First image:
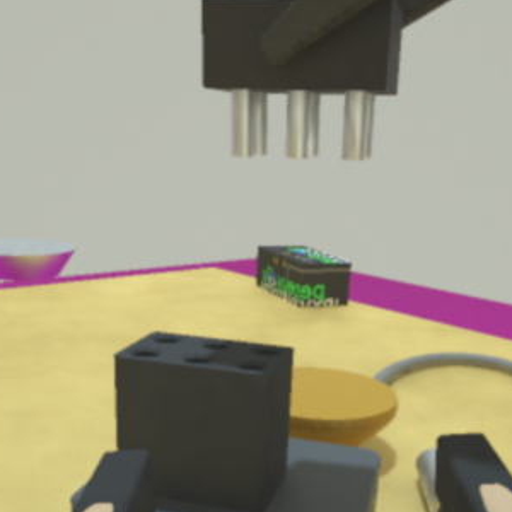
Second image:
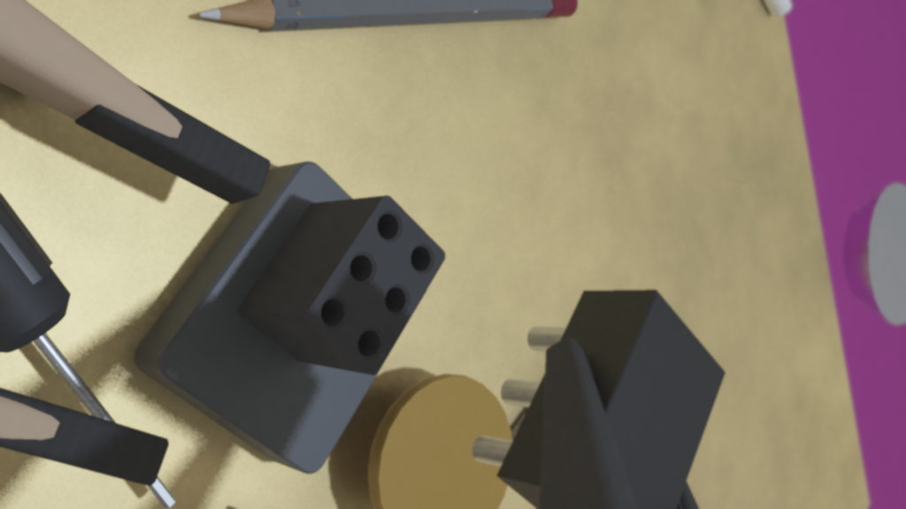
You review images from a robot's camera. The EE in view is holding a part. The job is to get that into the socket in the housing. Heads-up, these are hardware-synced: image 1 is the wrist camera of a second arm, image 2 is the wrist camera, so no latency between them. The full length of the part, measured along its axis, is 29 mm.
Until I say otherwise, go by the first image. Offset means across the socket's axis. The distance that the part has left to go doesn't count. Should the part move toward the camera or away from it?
toward
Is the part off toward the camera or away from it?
away
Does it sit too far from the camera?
Yes.
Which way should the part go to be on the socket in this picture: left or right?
left
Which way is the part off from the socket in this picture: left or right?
right
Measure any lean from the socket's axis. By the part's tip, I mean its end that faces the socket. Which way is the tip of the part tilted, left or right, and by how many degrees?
Right, 2 degrees
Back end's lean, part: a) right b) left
b
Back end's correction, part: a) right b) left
a
